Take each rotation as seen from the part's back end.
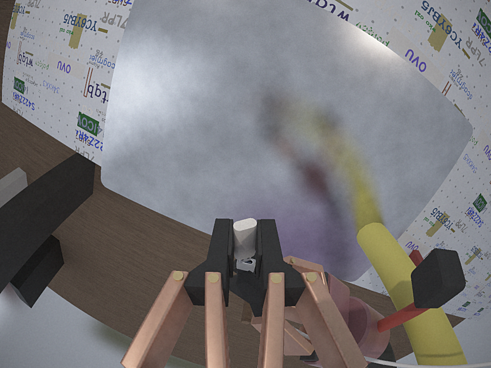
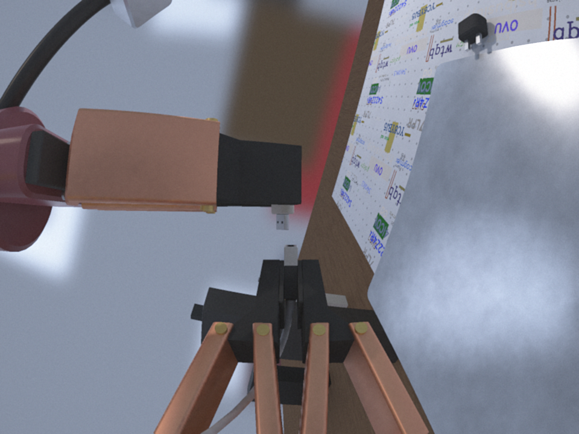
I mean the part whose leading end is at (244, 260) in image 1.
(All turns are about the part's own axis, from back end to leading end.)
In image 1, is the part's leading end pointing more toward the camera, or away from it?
away
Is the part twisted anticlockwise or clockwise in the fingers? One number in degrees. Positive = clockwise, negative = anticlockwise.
-20
